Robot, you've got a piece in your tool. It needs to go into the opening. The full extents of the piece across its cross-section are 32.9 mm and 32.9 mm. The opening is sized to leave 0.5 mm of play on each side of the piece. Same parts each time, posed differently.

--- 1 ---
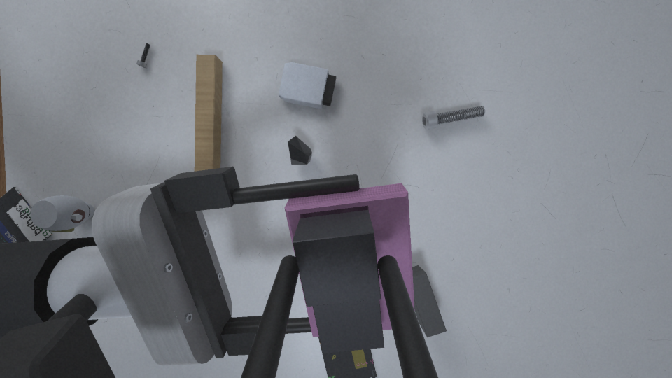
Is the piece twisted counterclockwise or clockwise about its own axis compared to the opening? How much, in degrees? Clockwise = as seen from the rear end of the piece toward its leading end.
0°
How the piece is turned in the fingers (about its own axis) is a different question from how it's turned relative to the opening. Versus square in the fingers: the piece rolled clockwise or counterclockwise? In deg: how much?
8° counterclockwise
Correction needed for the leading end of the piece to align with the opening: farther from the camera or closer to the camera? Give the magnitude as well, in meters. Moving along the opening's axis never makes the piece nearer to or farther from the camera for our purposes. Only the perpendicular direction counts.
0.0000 m
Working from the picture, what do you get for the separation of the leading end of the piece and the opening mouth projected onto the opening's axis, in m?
0.0037

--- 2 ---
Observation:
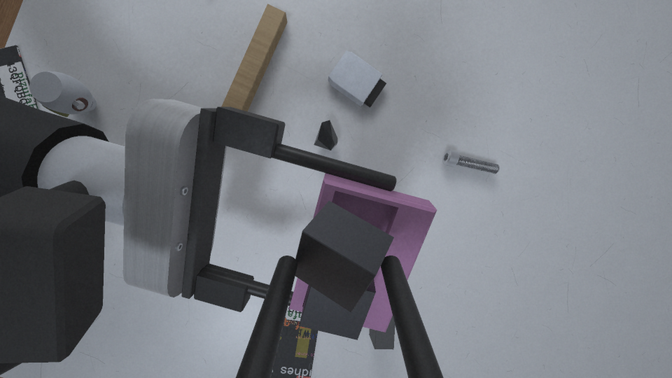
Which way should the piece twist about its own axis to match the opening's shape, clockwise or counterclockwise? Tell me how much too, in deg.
5° counterclockwise
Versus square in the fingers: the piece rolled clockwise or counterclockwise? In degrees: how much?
16° clockwise
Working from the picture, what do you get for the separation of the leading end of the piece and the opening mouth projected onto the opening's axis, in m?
0.0133
